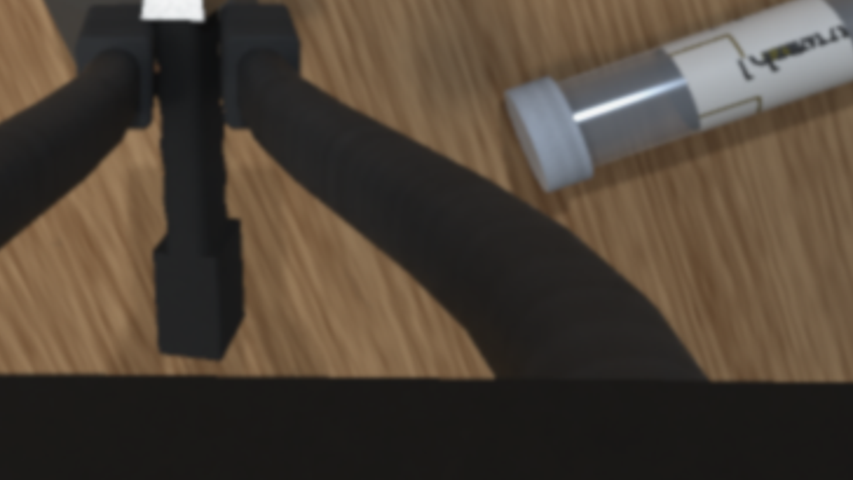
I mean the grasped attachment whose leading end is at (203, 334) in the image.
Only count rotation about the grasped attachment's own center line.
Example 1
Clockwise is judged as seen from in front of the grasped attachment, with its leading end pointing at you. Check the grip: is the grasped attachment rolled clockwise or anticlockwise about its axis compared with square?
anticlockwise
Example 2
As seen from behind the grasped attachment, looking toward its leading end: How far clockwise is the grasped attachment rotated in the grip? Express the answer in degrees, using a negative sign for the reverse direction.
16
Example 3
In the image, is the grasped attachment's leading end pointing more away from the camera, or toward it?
away
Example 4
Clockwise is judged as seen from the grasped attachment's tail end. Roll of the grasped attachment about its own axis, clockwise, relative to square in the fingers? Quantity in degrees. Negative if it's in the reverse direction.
16
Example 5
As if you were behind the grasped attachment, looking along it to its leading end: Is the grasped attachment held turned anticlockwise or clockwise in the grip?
clockwise
